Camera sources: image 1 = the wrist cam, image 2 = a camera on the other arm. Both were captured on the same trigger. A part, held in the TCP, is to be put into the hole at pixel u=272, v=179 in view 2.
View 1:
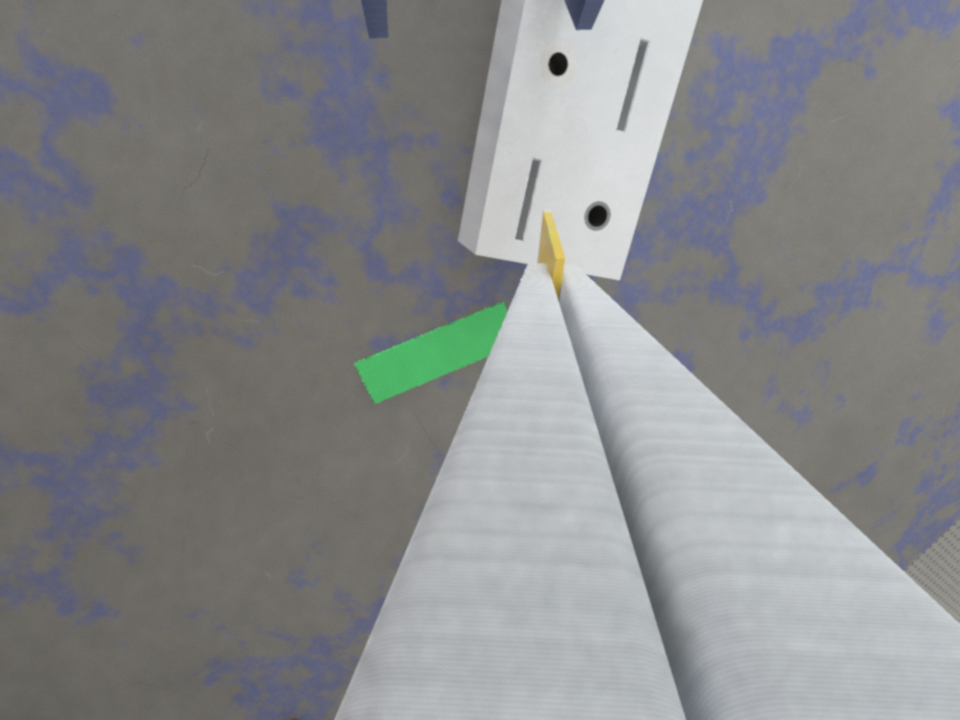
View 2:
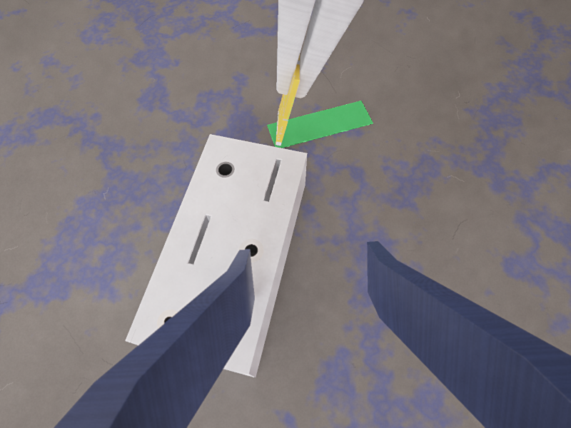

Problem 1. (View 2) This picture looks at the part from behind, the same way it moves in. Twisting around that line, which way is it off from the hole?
Counterclockwise.
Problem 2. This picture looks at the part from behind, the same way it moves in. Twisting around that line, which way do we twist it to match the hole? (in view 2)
Clockwise.
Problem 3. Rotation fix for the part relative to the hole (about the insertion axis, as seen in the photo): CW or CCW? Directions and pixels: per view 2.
CW
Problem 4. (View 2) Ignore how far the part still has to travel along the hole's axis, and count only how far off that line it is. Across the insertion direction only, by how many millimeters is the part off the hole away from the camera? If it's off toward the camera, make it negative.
+11.7 mm
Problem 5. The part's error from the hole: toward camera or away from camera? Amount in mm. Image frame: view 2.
Away from camera, 11.7 mm.
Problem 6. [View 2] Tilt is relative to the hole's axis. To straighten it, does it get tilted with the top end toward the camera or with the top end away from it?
Top toward
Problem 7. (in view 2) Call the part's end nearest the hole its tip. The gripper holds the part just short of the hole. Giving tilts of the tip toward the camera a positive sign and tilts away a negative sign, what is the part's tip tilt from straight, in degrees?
+12°
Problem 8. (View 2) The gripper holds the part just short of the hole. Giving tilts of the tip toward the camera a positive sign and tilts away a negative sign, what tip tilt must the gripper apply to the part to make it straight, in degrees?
-12°
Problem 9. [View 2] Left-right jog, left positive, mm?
4.5 mm
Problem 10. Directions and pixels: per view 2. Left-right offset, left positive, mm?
-4.5 mm
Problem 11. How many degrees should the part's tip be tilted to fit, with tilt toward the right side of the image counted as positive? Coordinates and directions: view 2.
15°
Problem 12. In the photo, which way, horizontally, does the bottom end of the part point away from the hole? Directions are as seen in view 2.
Left
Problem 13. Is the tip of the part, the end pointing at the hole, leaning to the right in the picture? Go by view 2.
No
